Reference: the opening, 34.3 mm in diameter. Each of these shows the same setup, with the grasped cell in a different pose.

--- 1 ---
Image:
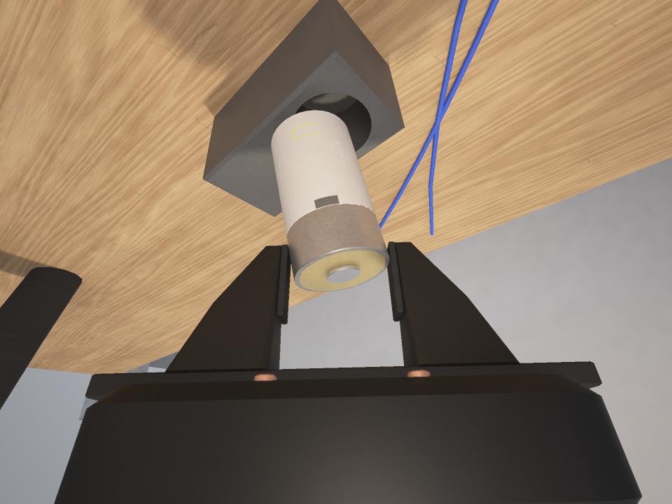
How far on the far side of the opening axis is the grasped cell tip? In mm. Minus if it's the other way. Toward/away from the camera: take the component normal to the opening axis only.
0.5
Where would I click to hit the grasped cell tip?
(310, 143)
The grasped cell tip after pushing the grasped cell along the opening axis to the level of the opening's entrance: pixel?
(310, 131)
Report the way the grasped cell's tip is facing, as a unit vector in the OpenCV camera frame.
[-0.21, -0.86, 0.46]

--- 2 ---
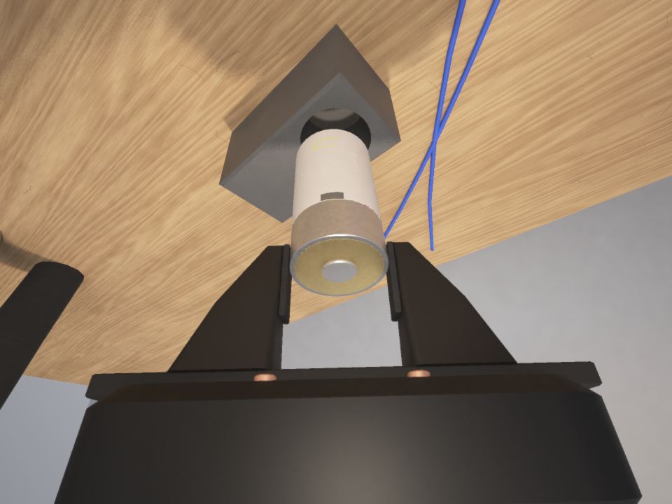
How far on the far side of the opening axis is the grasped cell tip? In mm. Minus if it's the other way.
-1.5
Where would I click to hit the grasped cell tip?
(332, 162)
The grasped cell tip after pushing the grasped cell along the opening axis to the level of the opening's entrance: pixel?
(332, 138)
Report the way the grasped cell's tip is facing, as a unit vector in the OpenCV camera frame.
[-0.04, -0.76, 0.65]

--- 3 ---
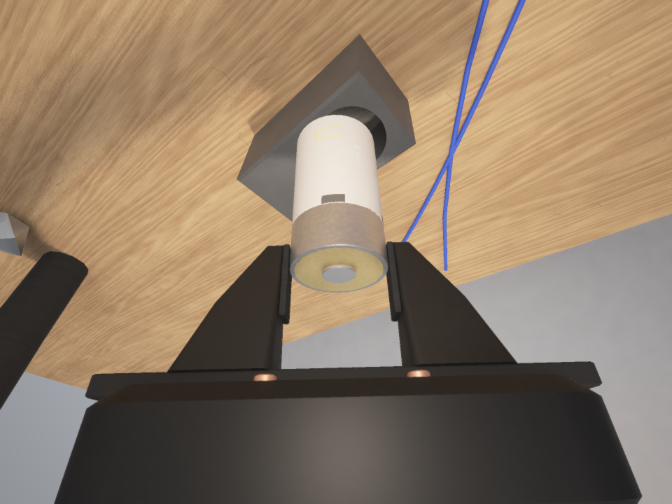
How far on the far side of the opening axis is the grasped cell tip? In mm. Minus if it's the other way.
-9.4
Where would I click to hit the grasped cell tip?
(335, 147)
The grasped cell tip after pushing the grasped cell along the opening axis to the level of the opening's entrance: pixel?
(338, 121)
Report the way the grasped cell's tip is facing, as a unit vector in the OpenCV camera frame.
[-0.02, -0.85, 0.53]

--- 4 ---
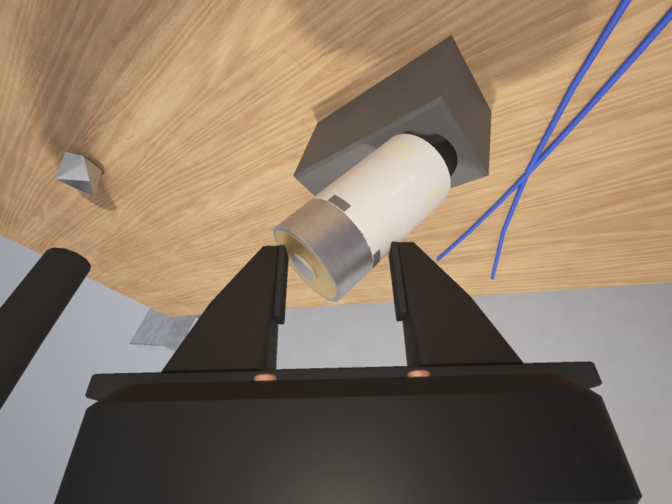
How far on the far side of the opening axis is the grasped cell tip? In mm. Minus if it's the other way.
-11.0
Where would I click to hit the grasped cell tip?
(415, 171)
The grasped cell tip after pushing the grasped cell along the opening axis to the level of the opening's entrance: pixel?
(421, 142)
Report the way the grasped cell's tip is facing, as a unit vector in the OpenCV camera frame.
[0.70, -0.61, 0.36]

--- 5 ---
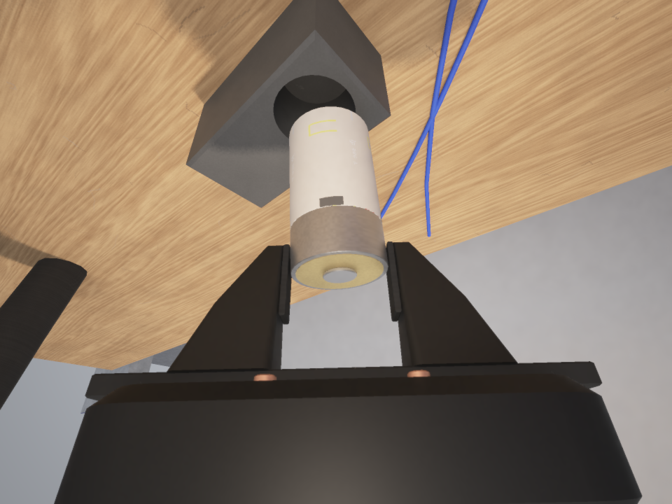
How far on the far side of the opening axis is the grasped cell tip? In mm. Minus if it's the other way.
5.0
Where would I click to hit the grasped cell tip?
(329, 138)
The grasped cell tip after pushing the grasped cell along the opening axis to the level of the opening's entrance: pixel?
(328, 125)
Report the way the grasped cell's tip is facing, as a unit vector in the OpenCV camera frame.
[-0.07, -0.90, 0.44]

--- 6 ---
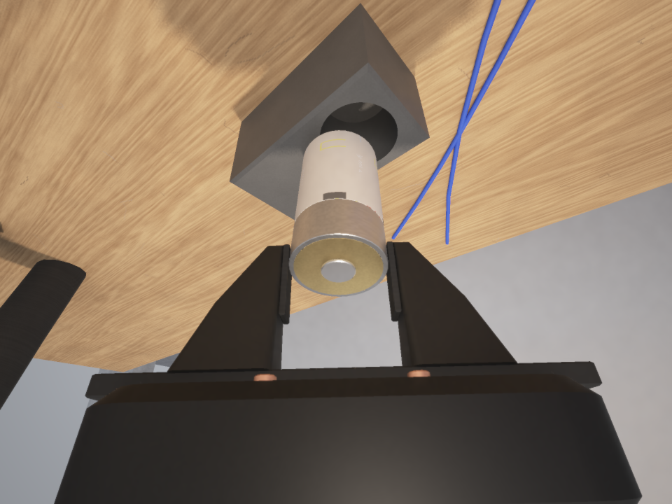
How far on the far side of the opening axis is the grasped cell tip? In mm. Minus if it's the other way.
8.0
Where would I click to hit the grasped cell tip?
(339, 163)
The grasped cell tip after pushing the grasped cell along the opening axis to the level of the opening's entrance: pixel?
(339, 153)
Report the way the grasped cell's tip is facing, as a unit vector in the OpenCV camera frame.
[0.01, -0.75, 0.66]

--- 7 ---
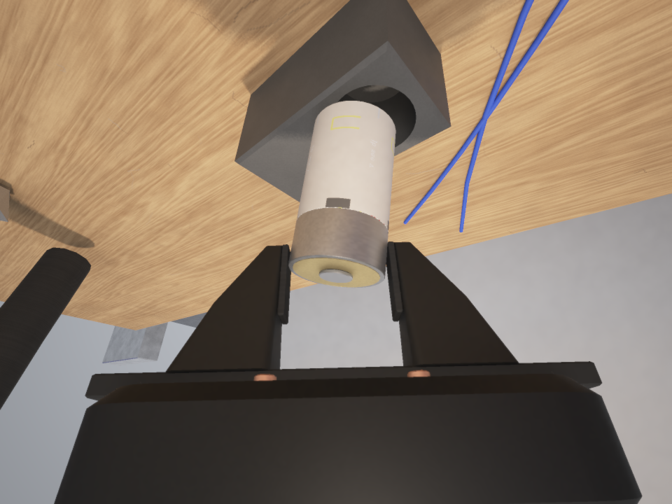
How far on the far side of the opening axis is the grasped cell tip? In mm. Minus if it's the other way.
1.3
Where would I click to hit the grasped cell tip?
(354, 132)
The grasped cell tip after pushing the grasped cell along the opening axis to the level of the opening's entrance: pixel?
(354, 125)
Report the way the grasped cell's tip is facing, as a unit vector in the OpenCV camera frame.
[0.12, -0.92, 0.37]

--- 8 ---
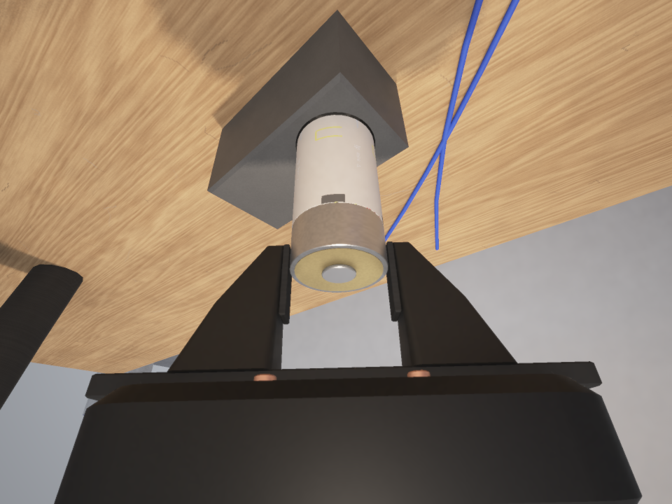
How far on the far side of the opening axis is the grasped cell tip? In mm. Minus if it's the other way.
0.0
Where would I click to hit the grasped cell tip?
(335, 147)
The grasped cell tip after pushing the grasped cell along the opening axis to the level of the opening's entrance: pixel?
(335, 147)
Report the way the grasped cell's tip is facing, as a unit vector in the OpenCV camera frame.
[-0.02, -0.85, 0.53]
